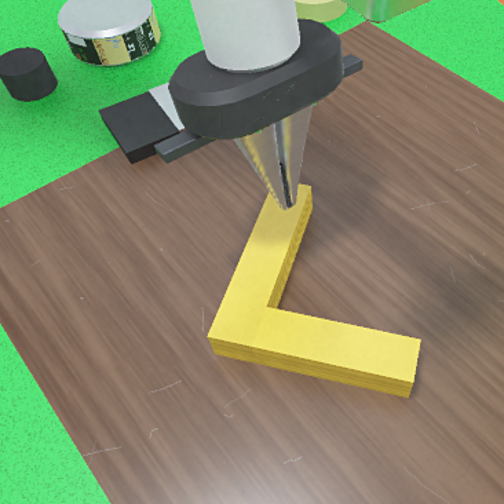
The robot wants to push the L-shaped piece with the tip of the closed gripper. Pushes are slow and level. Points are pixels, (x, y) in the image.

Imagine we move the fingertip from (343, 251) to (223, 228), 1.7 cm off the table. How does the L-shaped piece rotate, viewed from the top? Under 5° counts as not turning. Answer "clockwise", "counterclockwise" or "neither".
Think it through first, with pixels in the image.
In the image, it goes mostly left.
The center of mass is at (294, 298). Projected to the push's height, it's at (293, 294).
The push's line passes above the center of mass.
Pushing left, above the center of mass, turns it counterclockwise.
Answer: counterclockwise
